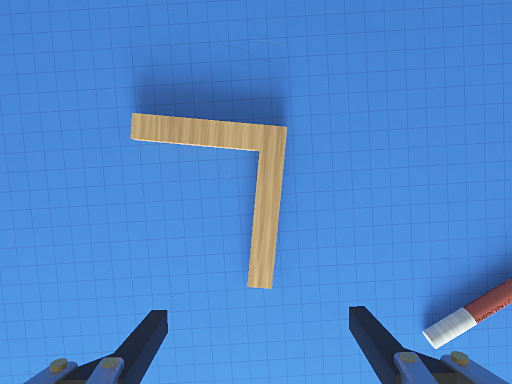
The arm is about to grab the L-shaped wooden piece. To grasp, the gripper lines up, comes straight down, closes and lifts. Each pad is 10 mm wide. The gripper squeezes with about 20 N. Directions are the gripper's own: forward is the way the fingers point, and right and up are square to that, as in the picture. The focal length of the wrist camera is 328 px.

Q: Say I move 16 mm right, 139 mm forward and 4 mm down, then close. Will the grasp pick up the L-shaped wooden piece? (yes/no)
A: yes
